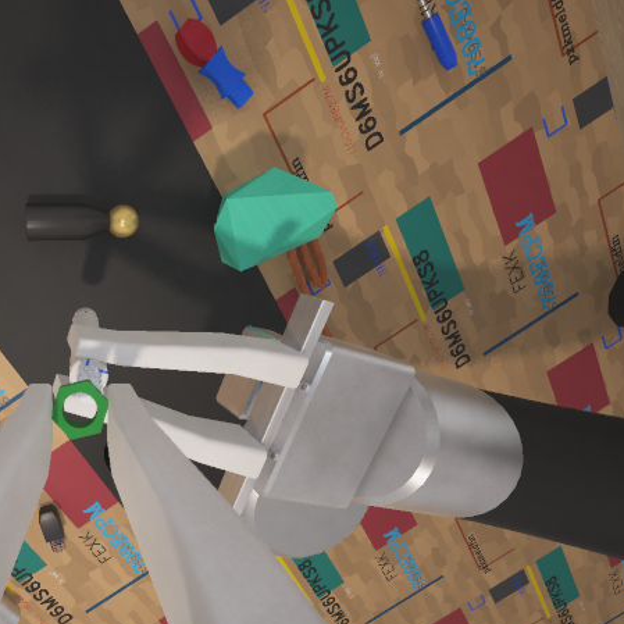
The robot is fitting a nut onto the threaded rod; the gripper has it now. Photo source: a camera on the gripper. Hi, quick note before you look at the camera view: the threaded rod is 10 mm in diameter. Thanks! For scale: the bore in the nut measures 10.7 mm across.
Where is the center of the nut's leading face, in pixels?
(80, 406)

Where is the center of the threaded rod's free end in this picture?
(89, 392)

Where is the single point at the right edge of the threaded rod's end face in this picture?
(103, 392)

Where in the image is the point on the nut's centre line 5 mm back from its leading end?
(80, 408)

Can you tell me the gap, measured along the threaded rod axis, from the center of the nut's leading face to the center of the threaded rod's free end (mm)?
11.6 mm

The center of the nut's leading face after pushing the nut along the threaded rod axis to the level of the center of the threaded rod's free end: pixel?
(80, 392)

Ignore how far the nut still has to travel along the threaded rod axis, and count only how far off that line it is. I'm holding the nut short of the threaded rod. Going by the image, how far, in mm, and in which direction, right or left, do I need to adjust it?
3.2 mm, right

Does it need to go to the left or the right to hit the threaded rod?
right

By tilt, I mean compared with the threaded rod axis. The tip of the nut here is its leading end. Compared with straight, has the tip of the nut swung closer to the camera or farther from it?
farther

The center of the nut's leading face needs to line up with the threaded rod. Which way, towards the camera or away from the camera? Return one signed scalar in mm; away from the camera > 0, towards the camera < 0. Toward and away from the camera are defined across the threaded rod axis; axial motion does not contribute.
+0.3

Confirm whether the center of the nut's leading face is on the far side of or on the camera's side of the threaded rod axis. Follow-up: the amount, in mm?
camera's side, 0.3 mm
